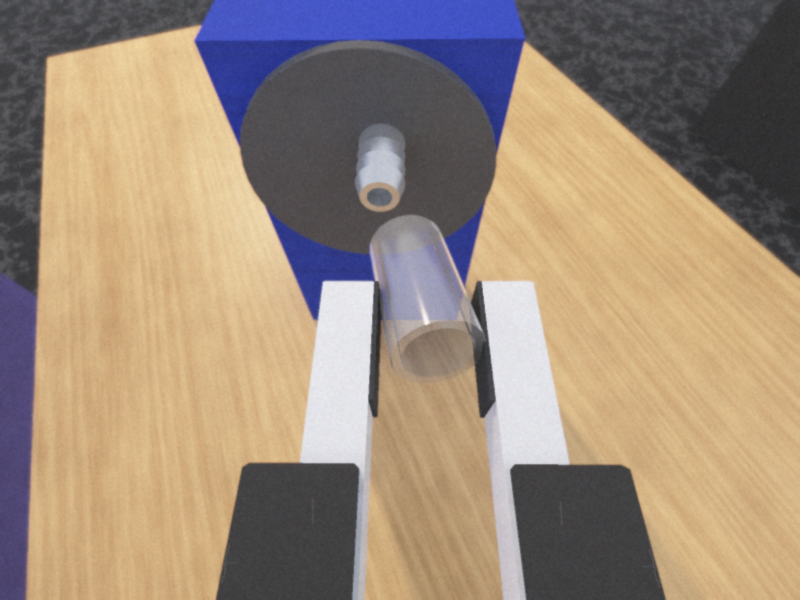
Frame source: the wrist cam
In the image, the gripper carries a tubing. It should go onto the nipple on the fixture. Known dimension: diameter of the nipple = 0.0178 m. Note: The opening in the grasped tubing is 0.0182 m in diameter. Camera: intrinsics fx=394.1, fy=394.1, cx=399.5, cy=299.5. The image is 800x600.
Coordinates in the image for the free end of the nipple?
(379, 197)

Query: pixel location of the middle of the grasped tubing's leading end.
(406, 246)

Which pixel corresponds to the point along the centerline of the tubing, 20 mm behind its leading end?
(418, 288)

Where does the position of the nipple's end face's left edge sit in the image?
(359, 196)

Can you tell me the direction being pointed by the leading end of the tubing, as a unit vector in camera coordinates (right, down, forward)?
[-0.16, -0.68, 0.71]

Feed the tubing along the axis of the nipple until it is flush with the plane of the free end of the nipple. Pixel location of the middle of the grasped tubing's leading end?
(406, 197)

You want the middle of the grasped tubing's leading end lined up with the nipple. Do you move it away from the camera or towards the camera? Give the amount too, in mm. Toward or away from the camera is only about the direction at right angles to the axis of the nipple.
0 mm

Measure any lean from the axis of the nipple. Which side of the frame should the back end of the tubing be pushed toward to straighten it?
Left

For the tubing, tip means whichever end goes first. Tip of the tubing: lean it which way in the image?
Right

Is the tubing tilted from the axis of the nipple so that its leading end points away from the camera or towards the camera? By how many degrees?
Away, 15.8 degrees

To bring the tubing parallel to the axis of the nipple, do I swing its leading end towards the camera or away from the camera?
Towards

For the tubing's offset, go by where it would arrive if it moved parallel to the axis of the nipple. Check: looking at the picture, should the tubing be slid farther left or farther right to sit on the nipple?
Farther left

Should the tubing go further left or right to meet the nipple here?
left
